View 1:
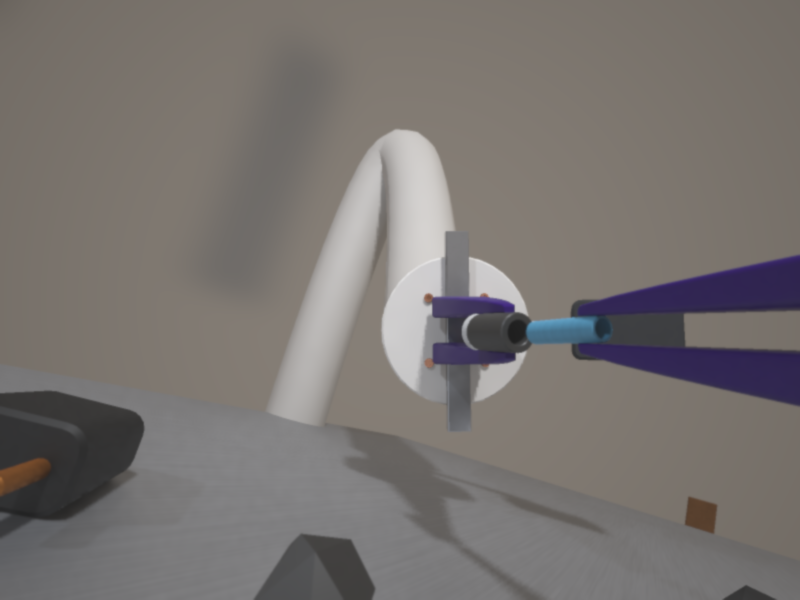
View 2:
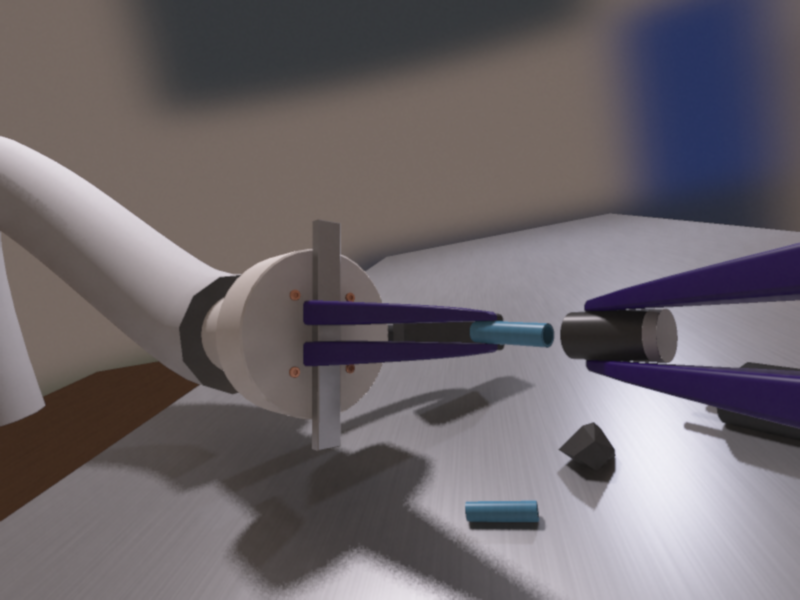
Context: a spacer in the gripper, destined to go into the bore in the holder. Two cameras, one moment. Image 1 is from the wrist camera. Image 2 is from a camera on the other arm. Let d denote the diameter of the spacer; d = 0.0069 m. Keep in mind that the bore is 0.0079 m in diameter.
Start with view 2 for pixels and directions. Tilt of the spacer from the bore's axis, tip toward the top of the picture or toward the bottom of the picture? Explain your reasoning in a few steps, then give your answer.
Tip at (547, 335)
20 mm back along its center line: (490, 332)
If it were straight, that would be at (490, 335)
The difference has a component of 3.1 px toward the top of the picture
At about 3.24 px/mm, that's 3.1 / 3.24 = 1.0 mm
Its rear end leans asin(1.0 / 20) = 3° that way, so its tip points toward the bottom of the picture
Answer: Down
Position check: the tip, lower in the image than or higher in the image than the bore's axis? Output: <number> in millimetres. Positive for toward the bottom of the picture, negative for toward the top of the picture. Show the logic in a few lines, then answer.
Tip at (547, 335), bore at (571, 335)
Gap along the axis ≈ 6.3 mm
Pushed straight in, it lands at (568, 335)
Its miss has a component of 0.1 px toward the top of the picture
Scale that way ≈ 3.73 px/mm
Offset = 0.1 / 3.73 = 0.0 mm
Answer: 0.0
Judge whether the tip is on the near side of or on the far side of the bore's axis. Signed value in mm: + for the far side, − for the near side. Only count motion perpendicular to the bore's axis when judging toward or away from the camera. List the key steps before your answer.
View 2: tip at (547, 335), bore at (571, 335)
View 1: tip at (536, 332), bore at (518, 332)
Let g be the gap along the axis, d the offset away from view 2's camera, and s the offset downward in view 2
s ≈ 0.0 mm
In view 2 it looks 6.3 mm out along the axis: 0.87 g - 0.49 d = 6.3
In view 1 it looks 5.0 mm out along the axis: 0.59 g - 0.81 d + 0.02 s = 5.0
Solving: g = 6.4 mm, d = -1.5 mm
Answer: -1.5
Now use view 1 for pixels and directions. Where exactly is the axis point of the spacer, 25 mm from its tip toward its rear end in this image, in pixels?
(601, 328)
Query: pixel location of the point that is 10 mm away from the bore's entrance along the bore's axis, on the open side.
(539, 333)
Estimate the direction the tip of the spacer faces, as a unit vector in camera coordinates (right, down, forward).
[-0.39, 0.10, 0.91]
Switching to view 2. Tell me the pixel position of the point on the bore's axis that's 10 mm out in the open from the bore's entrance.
(539, 335)
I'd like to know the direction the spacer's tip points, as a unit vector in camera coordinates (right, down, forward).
[0.66, -0.01, -0.75]
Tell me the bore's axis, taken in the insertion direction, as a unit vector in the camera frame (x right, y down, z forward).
[0.65, -0.06, -0.76]
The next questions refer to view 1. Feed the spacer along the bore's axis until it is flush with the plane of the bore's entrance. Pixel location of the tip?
(522, 332)
